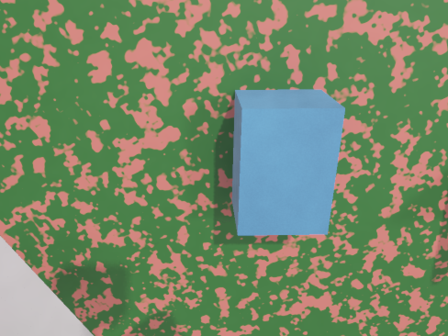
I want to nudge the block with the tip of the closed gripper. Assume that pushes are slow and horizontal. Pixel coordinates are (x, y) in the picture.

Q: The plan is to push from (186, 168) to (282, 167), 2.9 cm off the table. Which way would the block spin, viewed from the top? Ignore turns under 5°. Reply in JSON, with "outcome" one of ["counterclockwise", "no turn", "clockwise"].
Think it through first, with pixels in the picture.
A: In the picture, it goes mostly right.
The center of mass is at (280, 160). Projected to the push's height, it's at (284, 168).
The push's line passes through the center of mass.
Pushing right, through the center of mass, slides it with almost no turn.
Answer: {"outcome": "no turn"}
